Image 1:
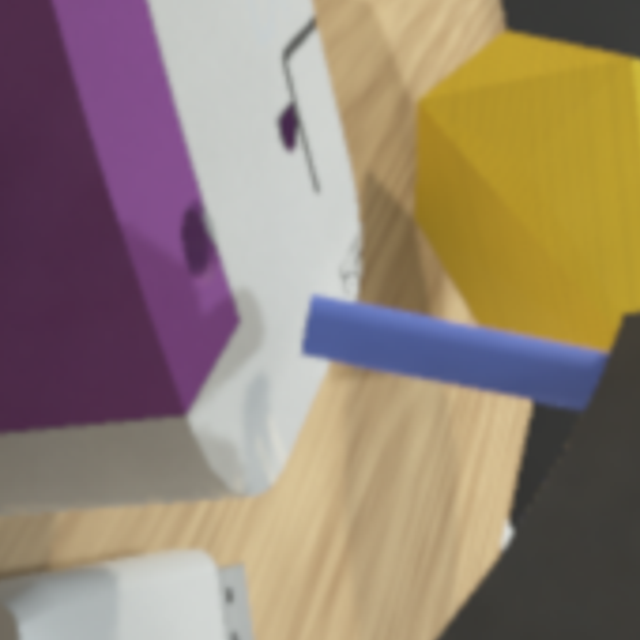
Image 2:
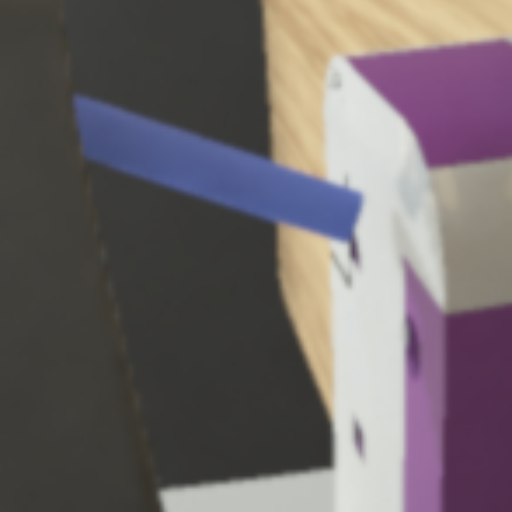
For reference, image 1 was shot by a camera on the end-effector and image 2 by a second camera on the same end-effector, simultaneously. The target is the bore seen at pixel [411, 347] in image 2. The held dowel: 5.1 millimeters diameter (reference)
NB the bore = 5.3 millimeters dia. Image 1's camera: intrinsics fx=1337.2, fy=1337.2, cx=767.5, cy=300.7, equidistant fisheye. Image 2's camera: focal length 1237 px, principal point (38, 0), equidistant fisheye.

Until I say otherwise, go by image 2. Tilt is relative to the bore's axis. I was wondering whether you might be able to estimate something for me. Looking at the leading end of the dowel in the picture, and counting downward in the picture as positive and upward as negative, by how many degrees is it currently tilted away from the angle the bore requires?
+25°
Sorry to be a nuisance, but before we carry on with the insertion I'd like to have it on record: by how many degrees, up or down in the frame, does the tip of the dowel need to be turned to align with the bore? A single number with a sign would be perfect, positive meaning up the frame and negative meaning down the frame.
+25°
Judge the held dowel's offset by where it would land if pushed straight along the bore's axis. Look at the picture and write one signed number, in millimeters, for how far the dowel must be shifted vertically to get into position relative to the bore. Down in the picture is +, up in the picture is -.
+13 mm
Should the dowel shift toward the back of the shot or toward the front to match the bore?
Toward the front
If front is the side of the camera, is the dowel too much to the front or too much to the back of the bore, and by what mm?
Too much to the back, 1 mm.
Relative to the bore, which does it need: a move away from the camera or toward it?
toward
